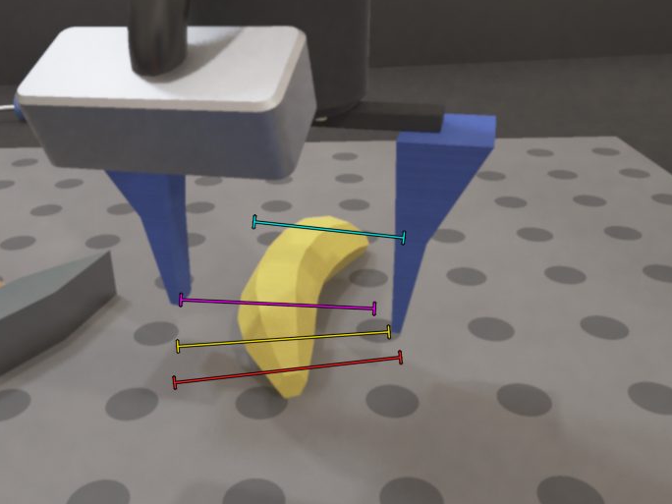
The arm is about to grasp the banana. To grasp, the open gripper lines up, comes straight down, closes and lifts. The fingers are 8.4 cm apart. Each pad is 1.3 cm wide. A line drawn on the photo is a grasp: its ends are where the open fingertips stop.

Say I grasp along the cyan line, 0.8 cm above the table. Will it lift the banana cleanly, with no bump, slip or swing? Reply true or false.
false
